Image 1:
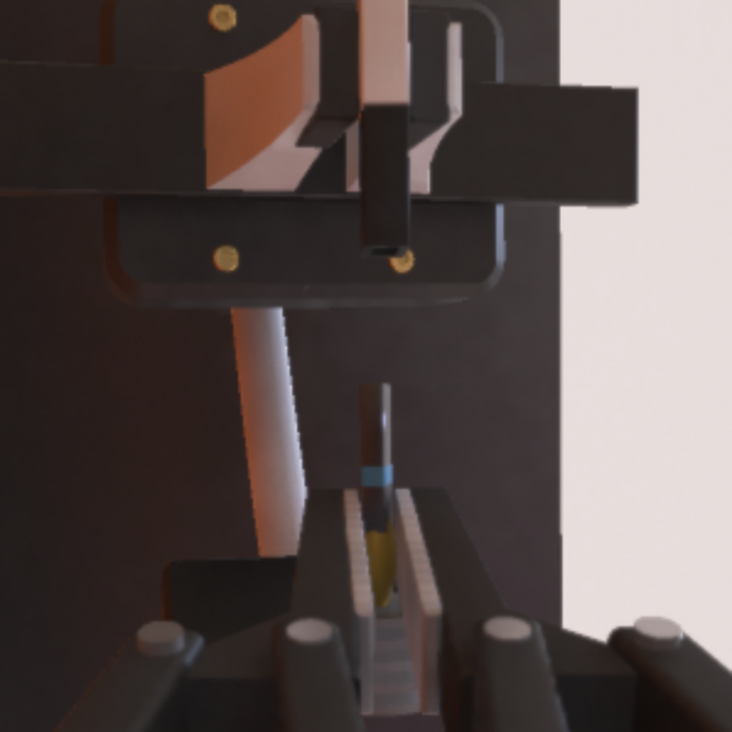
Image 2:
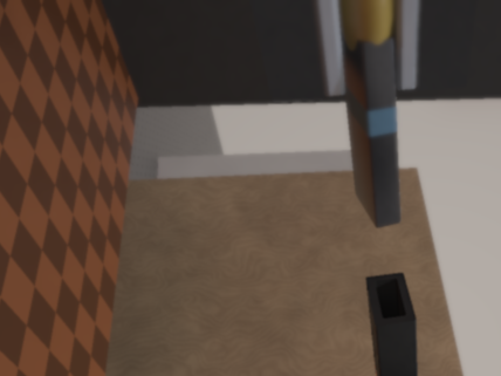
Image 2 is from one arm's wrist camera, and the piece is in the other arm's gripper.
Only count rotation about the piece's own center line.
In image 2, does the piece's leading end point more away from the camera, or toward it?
Away

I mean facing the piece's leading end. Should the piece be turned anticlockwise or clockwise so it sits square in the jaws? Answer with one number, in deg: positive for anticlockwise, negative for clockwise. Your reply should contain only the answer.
11

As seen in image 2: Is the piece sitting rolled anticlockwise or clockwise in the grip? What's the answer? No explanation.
Anticlockwise

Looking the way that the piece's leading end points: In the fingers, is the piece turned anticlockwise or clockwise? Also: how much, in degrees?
Anticlockwise, 11 degrees
